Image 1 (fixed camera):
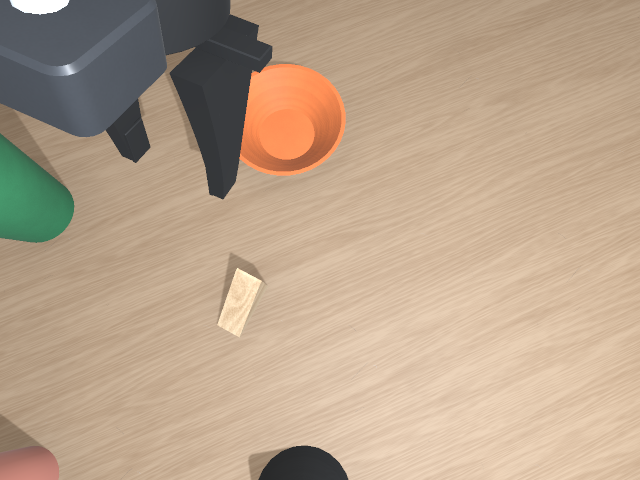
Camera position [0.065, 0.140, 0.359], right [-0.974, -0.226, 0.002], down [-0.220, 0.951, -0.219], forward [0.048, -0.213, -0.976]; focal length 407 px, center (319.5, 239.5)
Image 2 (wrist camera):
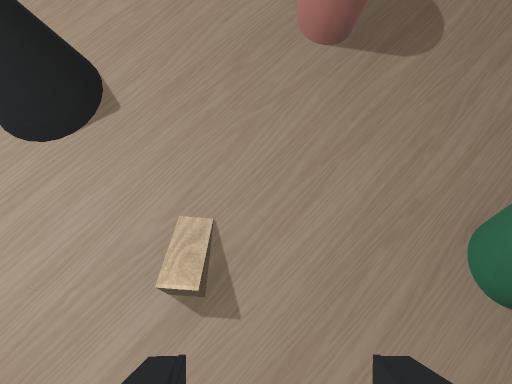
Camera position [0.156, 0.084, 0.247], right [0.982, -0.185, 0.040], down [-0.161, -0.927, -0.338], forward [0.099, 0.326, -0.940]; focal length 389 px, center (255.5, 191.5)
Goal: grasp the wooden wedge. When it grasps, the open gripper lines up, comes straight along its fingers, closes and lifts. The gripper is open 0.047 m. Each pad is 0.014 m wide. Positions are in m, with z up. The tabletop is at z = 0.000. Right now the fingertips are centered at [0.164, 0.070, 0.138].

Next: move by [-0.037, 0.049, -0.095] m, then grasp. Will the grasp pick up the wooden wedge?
No

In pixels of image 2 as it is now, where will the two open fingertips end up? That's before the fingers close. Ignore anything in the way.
[126, 271] and [218, 271]

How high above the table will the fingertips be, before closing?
0.043 m
